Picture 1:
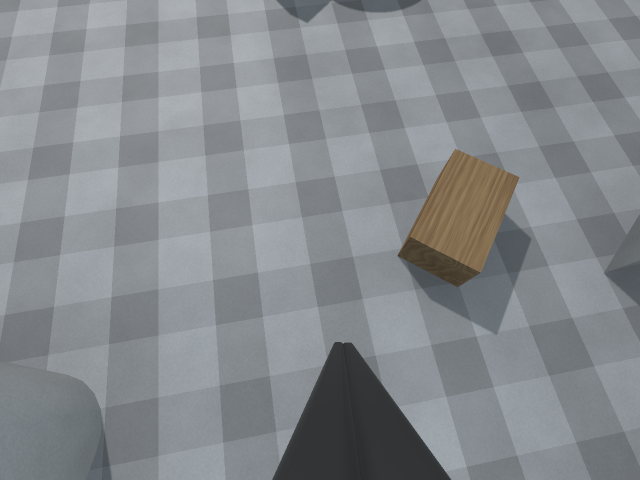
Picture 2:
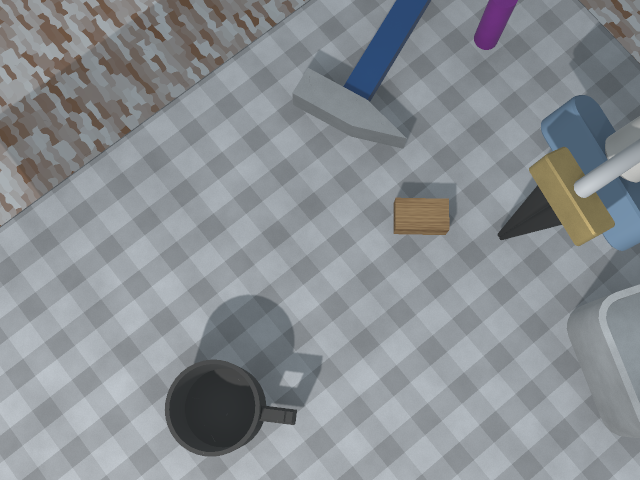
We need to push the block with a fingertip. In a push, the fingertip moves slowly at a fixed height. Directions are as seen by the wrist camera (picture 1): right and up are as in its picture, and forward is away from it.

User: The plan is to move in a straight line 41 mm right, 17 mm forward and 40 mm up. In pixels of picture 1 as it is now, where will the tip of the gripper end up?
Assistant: (436, 240)

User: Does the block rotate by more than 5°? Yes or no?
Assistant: No
